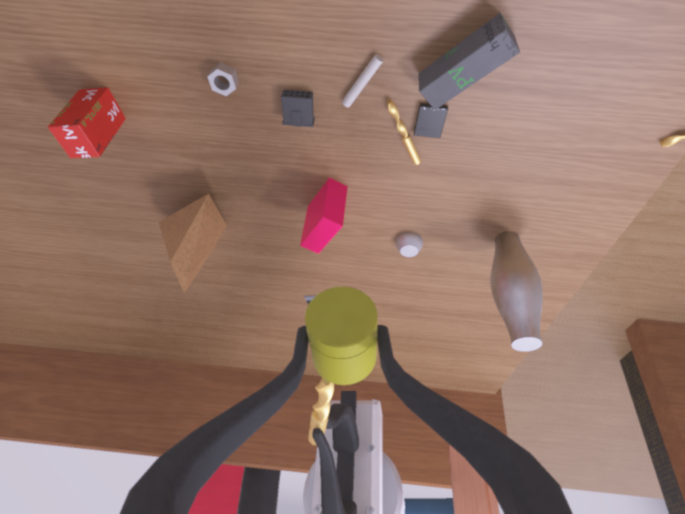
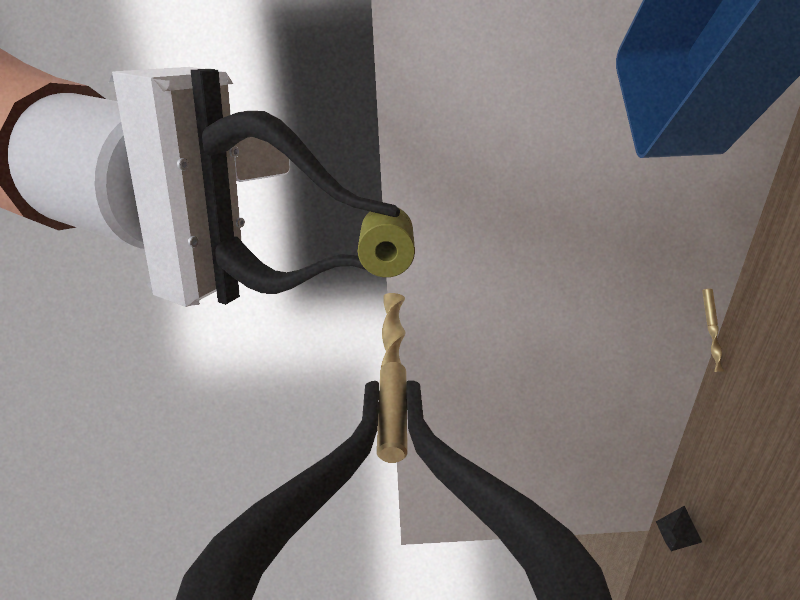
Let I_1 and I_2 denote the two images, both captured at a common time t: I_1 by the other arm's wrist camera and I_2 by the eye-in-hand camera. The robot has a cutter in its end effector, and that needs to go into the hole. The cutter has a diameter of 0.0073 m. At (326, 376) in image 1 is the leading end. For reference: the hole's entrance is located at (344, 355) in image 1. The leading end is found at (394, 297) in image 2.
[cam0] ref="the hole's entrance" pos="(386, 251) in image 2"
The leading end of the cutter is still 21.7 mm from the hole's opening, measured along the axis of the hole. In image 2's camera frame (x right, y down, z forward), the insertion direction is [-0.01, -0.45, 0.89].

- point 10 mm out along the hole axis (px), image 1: (345, 369)
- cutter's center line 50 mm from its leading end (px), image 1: (317, 426)
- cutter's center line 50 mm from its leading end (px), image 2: (392, 408)
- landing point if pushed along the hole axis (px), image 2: (394, 271)
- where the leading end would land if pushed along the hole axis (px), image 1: (321, 347)

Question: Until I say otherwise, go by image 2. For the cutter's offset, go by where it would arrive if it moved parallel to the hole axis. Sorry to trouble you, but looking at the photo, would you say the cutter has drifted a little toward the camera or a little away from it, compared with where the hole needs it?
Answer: away

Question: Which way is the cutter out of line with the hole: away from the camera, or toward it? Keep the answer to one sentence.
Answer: It is out of line away from the camera.

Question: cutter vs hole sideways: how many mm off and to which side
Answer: 3 mm, right

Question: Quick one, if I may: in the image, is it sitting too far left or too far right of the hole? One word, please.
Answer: right

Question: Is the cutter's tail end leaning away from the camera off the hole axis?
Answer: yes

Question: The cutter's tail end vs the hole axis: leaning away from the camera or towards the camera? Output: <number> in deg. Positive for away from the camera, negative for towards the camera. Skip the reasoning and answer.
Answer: 9
